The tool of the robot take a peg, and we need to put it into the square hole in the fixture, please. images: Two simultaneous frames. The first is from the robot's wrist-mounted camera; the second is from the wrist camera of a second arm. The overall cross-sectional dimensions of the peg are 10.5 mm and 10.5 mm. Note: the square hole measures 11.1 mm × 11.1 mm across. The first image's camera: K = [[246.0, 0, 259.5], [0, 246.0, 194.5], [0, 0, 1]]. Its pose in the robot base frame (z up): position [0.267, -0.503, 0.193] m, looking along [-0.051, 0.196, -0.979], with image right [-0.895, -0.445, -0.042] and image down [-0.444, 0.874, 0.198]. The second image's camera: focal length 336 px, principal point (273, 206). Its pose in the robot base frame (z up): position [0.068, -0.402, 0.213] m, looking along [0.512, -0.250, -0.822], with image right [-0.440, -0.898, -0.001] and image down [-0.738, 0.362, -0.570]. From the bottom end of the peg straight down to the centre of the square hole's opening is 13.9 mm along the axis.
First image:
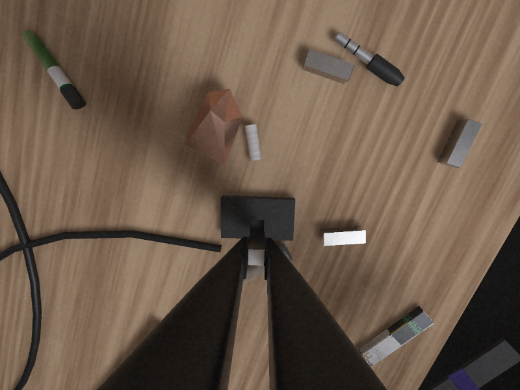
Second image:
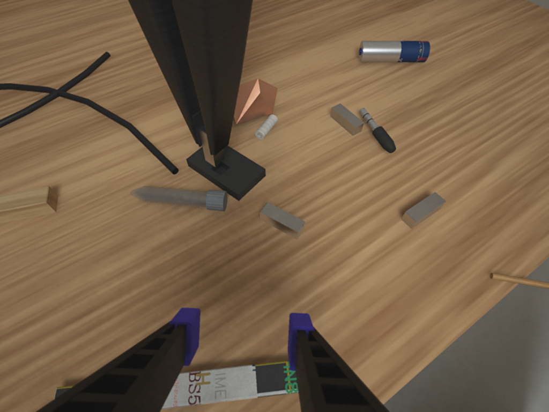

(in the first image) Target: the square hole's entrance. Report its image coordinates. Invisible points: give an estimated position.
(256, 226)
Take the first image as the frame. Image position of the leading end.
(257, 237)
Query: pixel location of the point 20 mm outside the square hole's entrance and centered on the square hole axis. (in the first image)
(255, 235)
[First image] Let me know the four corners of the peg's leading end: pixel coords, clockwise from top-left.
(250, 230), (264, 231), (264, 244), (250, 244)
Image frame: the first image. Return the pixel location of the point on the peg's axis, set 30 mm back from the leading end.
(256, 256)
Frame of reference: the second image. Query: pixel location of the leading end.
(215, 159)
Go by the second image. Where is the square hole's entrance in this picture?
(220, 168)
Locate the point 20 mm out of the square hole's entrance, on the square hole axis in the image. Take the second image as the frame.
(216, 150)
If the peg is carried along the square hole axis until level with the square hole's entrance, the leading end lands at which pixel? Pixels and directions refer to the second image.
(217, 171)
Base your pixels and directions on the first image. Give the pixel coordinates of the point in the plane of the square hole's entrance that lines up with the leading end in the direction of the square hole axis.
(258, 231)
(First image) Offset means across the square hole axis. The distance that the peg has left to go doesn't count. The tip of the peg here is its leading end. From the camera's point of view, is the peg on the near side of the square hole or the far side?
The far side.
